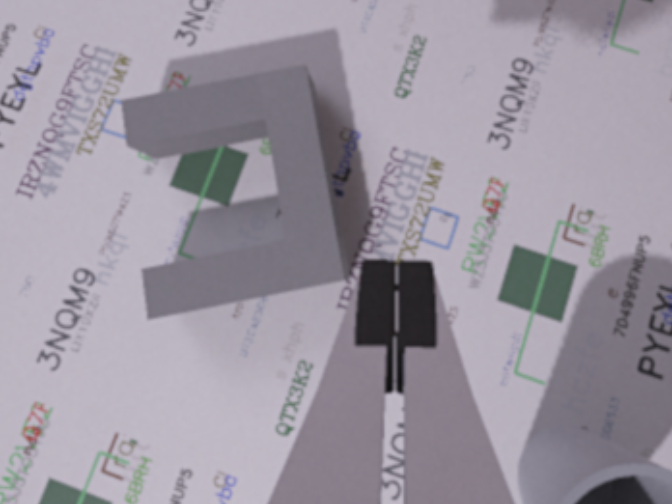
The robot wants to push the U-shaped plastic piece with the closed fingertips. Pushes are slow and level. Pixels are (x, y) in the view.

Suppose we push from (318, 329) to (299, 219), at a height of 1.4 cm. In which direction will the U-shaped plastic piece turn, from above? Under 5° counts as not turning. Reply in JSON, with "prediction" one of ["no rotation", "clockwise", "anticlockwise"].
{"prediction": "anticlockwise"}
